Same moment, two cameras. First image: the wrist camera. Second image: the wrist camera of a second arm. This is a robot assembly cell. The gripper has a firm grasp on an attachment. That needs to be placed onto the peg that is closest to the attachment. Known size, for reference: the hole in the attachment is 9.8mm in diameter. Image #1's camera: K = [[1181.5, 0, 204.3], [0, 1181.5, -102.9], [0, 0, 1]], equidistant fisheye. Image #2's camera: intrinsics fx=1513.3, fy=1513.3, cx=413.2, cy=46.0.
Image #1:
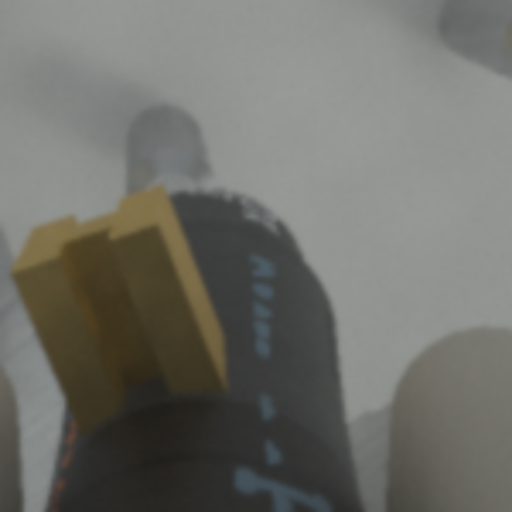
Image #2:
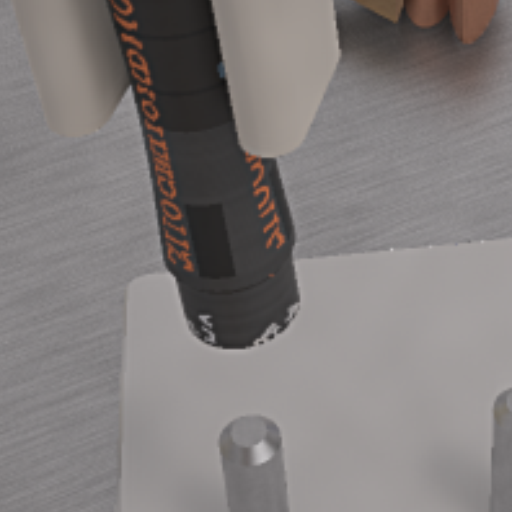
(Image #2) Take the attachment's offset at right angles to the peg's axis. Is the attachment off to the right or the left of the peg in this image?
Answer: The right

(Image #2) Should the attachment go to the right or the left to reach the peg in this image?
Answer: The left

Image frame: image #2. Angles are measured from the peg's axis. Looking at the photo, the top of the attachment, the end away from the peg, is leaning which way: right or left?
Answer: left

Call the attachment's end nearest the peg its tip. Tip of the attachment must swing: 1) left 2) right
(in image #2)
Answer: 1
